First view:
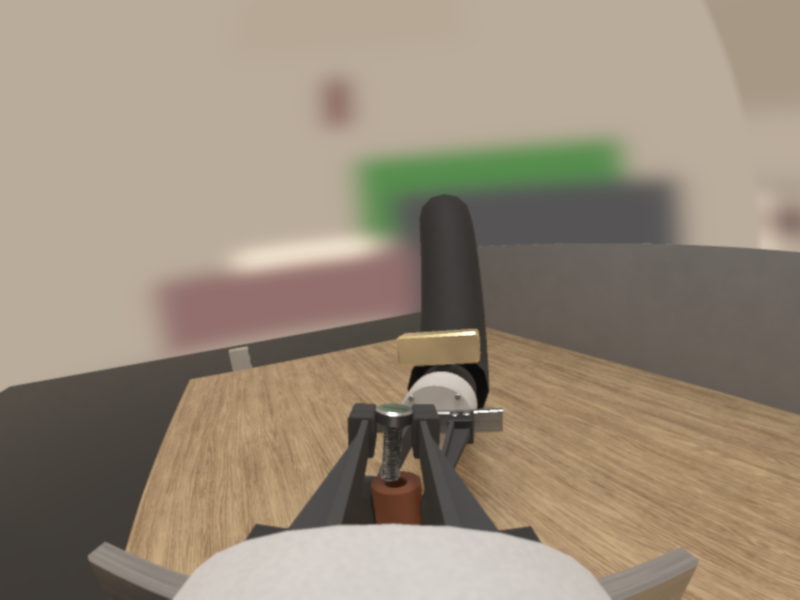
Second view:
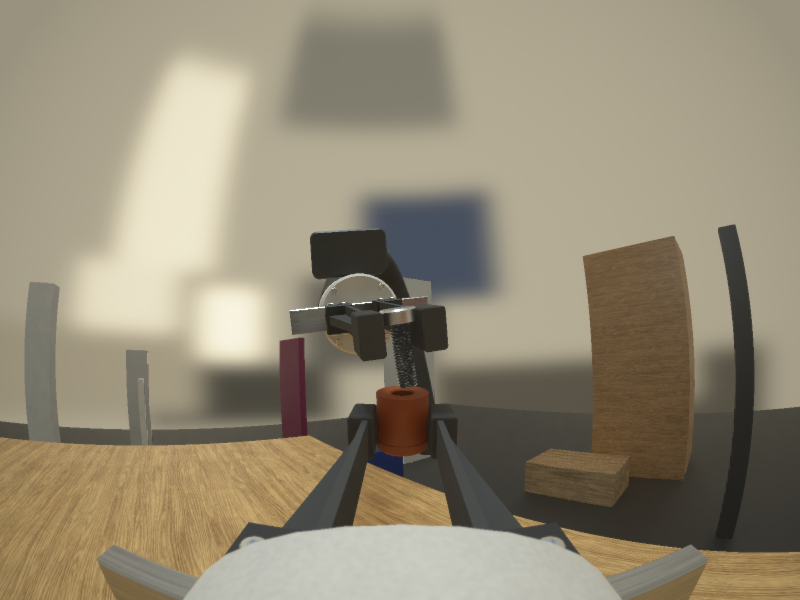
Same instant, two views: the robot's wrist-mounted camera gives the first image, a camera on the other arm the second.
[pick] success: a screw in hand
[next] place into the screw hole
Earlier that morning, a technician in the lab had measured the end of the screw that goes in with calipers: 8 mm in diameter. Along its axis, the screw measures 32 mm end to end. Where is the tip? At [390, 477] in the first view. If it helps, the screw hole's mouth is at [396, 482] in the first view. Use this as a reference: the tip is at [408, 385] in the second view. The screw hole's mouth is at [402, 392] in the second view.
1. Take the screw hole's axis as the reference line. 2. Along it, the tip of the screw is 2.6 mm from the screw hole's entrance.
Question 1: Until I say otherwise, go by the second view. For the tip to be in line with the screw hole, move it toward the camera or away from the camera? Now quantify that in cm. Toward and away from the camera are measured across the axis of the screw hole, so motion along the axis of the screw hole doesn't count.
toward, 0.05 cm
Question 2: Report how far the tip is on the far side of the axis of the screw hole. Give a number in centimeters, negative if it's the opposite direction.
0.05
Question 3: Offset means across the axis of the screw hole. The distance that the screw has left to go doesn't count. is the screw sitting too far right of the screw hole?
yes
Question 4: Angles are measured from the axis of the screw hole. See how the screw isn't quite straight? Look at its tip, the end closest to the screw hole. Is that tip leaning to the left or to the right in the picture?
Right
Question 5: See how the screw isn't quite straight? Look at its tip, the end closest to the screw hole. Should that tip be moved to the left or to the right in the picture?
Left
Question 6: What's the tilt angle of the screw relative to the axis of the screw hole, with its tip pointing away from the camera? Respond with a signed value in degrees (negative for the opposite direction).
2
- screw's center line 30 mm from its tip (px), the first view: [394, 412]
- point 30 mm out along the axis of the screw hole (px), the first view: [389, 418]
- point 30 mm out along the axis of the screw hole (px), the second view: [402, 319]
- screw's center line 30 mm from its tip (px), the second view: [397, 313]
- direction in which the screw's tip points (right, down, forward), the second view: [0.14, 0.99, 0.08]
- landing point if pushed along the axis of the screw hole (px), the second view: [408, 391]
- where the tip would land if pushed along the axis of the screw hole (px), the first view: [390, 482]
